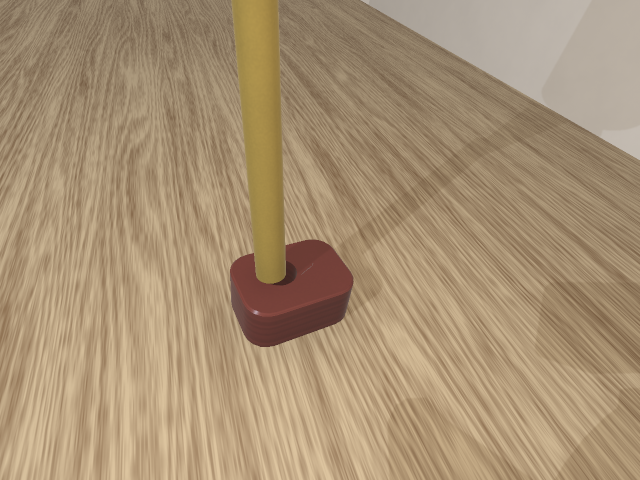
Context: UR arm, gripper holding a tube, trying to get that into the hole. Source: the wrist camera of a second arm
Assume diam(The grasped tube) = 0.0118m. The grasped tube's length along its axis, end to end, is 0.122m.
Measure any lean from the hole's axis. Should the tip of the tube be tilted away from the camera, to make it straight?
Yes
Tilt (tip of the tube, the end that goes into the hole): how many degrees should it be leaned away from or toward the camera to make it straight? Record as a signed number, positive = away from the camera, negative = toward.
4°
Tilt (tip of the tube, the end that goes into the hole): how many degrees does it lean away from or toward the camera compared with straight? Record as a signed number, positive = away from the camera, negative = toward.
-4°
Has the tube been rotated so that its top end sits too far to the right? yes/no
no
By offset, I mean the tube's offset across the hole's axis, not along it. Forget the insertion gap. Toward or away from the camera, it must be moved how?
Away from the camera
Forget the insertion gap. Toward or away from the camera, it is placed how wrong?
Too much toward the camera
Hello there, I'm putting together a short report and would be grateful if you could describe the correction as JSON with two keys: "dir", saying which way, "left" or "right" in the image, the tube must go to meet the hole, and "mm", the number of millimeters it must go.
{"dir": "right", "mm": 3.1}
